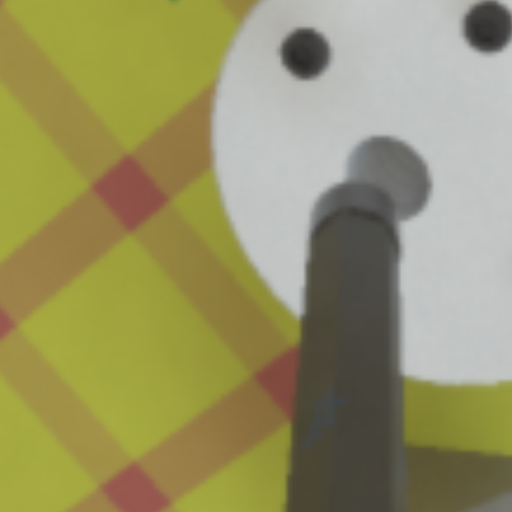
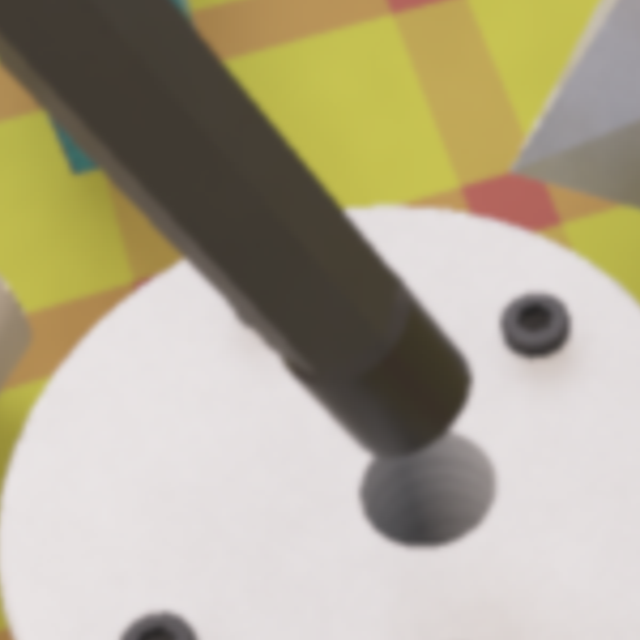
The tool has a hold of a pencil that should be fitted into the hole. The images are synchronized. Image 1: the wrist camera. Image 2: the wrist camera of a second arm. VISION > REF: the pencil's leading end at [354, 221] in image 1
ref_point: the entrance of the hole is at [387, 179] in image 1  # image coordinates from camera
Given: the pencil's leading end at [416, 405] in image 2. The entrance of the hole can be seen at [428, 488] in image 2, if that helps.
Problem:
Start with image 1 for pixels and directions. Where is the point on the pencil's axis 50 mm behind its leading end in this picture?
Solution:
[349, 404]
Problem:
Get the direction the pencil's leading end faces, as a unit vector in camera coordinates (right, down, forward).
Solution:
[0.00, -0.40, 0.92]
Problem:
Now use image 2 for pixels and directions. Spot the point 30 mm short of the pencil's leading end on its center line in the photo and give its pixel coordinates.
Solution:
[177, 134]
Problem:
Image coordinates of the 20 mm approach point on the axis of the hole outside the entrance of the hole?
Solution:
[390, 334]
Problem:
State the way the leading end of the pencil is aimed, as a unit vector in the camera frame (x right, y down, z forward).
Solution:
[0.35, 0.53, 0.77]
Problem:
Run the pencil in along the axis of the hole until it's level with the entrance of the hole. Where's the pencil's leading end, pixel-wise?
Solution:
[434, 479]
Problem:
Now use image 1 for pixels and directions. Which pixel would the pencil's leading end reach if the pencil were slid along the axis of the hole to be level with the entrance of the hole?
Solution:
[386, 186]
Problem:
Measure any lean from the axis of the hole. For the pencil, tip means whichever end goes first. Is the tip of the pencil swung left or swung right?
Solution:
It's swung left.
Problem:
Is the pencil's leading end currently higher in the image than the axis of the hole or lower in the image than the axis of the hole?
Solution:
Lower
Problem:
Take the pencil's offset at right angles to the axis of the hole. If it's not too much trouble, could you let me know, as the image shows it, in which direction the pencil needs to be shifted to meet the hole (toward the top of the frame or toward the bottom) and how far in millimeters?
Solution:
Toward the top of the frame, 0.8 mm
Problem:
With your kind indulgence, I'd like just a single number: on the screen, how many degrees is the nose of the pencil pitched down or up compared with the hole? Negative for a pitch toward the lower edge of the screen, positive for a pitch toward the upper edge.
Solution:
-6°
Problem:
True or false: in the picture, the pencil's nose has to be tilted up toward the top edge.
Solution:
True
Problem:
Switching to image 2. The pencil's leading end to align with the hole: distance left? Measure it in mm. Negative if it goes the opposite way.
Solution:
0.6
